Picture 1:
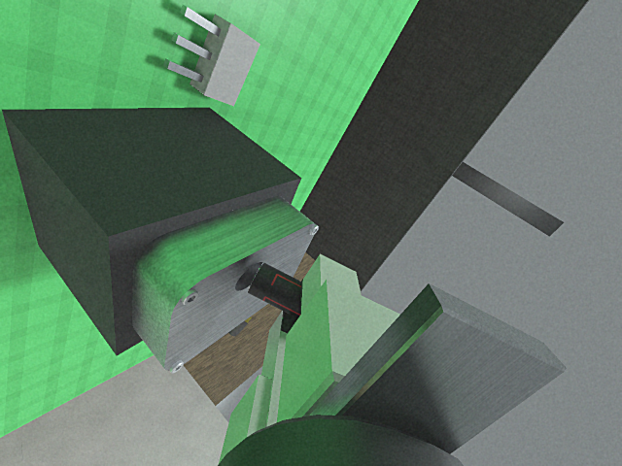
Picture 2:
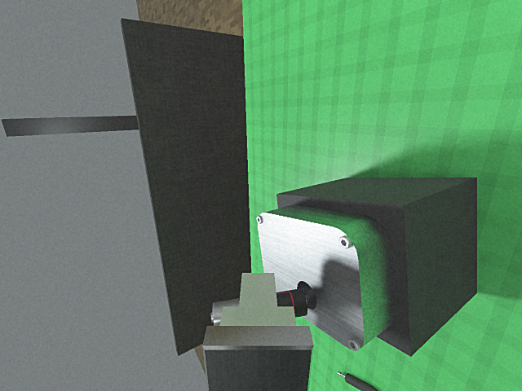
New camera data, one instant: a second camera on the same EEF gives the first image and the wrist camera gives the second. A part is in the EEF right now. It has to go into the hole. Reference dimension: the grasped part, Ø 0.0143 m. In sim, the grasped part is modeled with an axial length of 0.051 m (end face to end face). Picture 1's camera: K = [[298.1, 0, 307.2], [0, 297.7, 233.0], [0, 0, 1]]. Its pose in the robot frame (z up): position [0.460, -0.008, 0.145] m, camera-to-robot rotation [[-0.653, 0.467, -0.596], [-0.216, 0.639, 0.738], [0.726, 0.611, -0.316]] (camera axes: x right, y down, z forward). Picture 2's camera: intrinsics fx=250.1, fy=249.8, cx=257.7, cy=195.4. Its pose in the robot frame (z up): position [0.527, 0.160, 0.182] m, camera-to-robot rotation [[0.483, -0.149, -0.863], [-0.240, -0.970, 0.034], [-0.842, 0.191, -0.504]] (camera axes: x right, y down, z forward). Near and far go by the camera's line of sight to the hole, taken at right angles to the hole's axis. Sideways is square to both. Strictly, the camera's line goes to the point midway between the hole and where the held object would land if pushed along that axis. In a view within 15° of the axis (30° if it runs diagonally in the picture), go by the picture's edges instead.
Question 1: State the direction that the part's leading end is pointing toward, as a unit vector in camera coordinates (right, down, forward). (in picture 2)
[0.99, -0.11, 0.13]
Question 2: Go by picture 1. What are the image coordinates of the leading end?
x=255, y=277
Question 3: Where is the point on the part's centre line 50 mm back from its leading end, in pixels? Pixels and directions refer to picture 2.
x=213, y=316
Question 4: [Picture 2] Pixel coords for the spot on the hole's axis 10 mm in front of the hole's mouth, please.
x=292, y=302
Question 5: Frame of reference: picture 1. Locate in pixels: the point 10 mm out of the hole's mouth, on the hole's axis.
x=266, y=292
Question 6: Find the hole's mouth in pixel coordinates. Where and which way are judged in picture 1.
x=250, y=276
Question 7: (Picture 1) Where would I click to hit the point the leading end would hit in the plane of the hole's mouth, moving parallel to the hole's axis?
x=251, y=272
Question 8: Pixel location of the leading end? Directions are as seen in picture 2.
x=303, y=301
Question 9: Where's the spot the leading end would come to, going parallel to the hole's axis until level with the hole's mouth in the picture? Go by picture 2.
x=307, y=299
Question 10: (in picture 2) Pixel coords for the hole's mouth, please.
x=306, y=295
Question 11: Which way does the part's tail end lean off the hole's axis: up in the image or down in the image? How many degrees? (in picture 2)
Up, 16 deg
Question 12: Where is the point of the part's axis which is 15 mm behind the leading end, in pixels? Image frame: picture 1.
x=287, y=293
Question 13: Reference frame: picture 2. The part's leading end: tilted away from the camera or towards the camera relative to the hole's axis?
Towards
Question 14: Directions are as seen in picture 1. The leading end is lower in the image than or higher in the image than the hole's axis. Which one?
Higher
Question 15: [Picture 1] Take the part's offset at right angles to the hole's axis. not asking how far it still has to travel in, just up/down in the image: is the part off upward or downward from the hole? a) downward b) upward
b
